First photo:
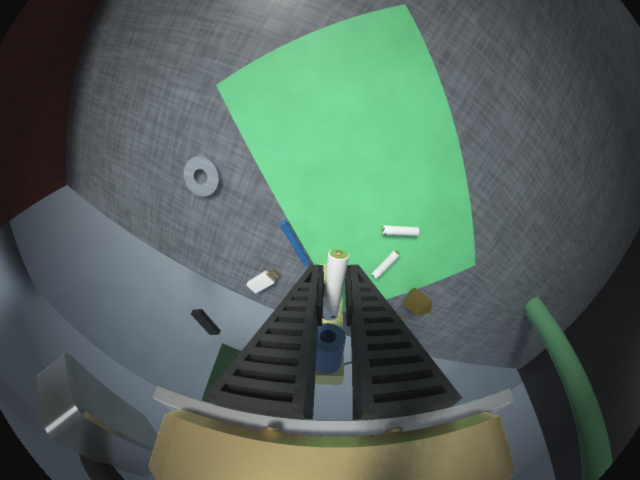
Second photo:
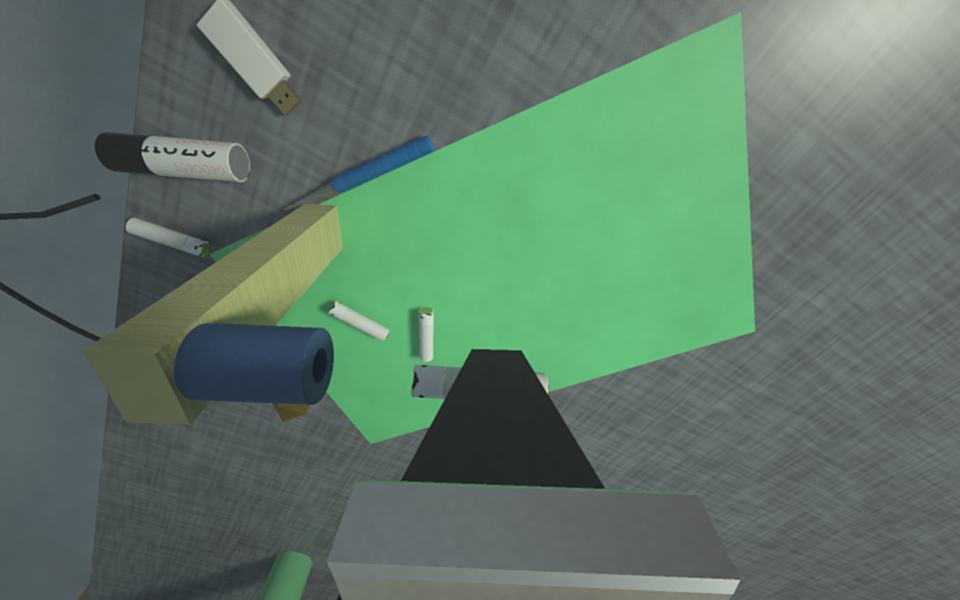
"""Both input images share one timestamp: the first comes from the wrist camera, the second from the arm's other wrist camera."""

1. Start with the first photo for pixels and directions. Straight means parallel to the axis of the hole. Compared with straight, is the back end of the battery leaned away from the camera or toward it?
Away from the camera

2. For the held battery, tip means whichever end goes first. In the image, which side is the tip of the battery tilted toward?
Left

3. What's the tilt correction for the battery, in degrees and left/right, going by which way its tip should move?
4.6° right

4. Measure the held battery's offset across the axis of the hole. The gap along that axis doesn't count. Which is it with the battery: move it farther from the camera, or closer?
Move it farther from the camera, 6 mm.

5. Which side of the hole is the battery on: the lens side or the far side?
the lens side
